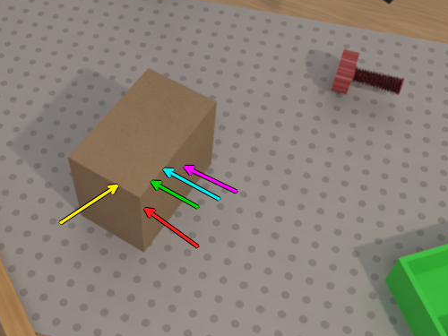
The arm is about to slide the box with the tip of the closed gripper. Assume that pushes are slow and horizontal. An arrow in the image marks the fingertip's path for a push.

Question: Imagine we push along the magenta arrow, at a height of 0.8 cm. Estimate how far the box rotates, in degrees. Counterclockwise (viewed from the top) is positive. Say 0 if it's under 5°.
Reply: 13
